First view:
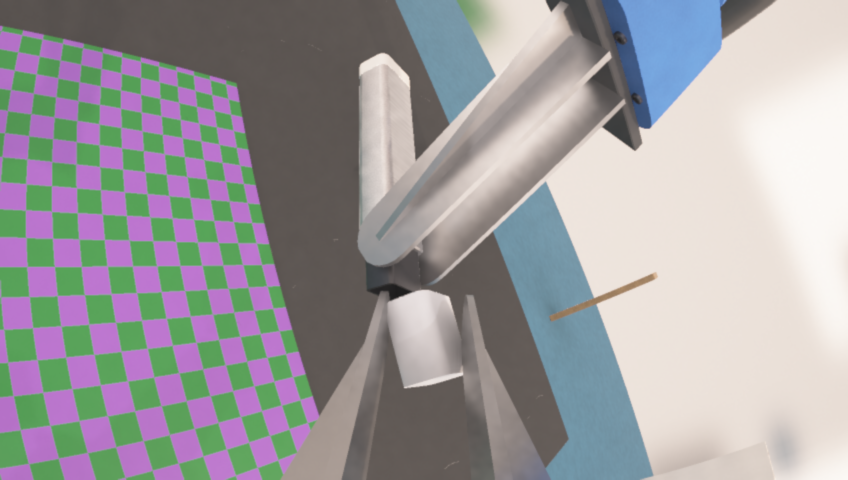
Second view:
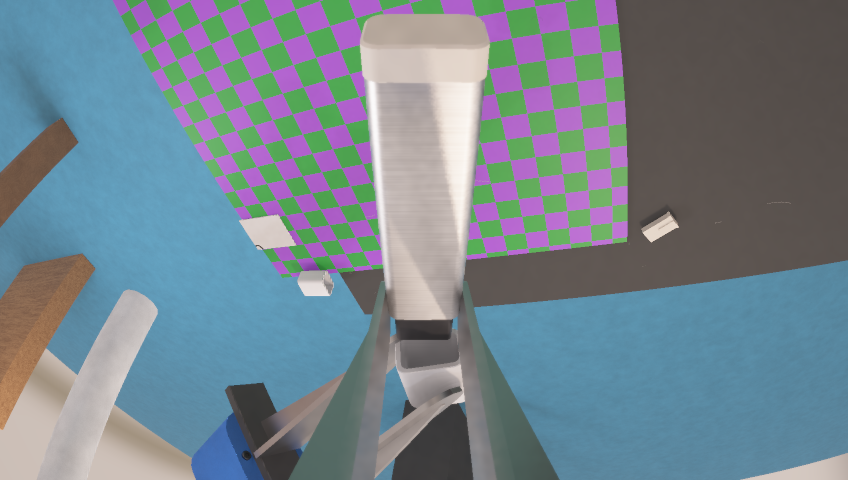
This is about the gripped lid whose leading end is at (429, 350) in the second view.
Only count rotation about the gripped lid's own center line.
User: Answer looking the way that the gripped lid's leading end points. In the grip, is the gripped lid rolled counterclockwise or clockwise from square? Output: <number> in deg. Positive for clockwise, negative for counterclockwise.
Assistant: -26.0
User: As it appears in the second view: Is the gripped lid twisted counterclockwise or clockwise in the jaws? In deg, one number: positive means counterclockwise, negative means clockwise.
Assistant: -26.0
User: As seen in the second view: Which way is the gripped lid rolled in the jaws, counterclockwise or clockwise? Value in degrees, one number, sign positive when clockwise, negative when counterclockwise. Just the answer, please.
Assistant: +26.0
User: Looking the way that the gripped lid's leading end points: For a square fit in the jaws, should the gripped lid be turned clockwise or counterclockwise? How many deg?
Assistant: clockwise, 26.0°
